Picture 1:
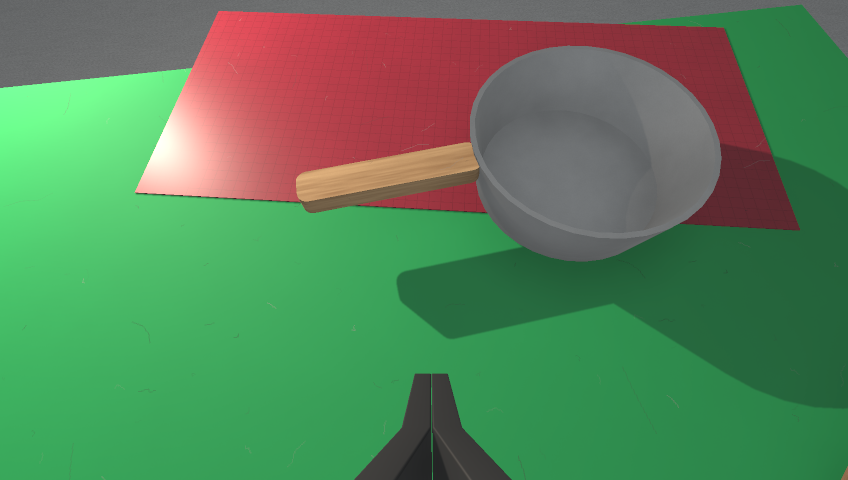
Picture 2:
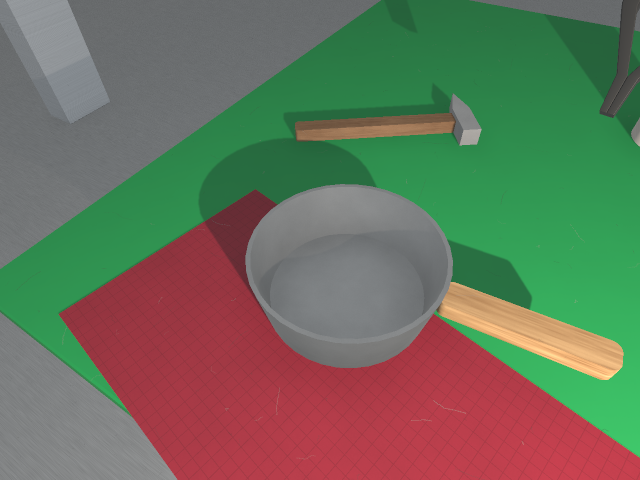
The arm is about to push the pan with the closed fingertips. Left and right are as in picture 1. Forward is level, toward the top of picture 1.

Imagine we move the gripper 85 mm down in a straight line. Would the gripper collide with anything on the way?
No
